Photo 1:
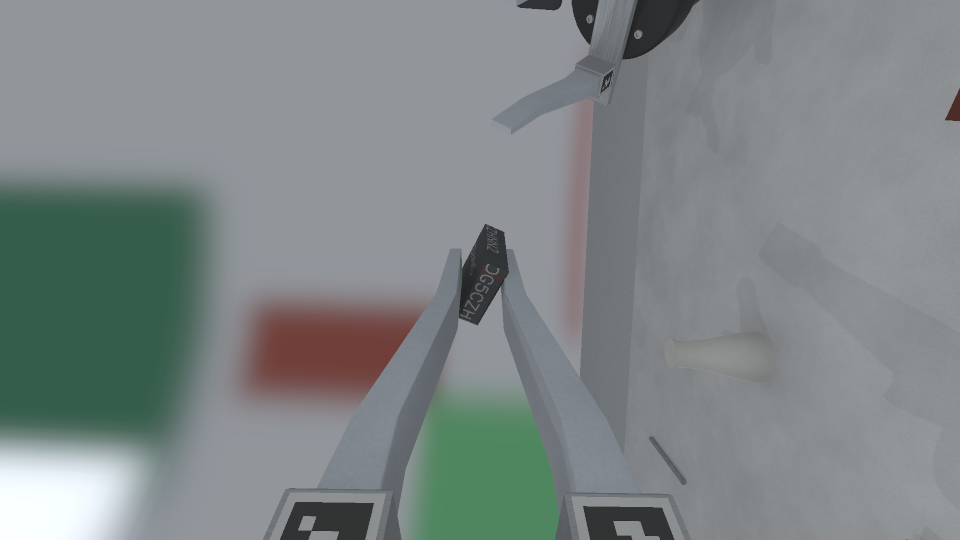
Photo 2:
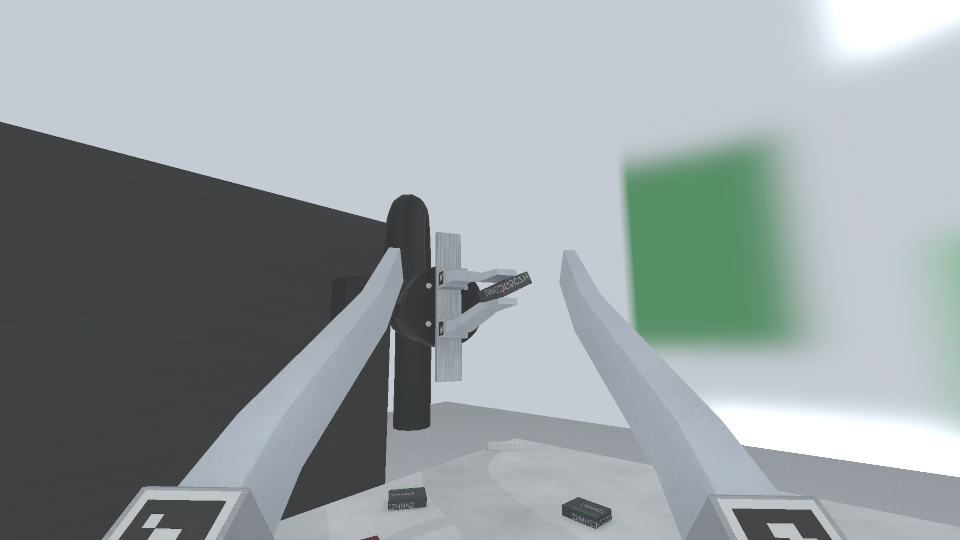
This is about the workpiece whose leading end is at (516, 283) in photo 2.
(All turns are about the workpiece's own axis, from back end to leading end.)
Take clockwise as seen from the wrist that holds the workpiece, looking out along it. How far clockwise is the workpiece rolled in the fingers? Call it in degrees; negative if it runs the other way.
25
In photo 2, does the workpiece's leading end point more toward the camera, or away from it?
Toward
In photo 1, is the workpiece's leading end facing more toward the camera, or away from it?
Away
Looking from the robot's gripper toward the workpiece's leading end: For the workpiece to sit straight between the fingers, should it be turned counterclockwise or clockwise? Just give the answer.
Counterclockwise
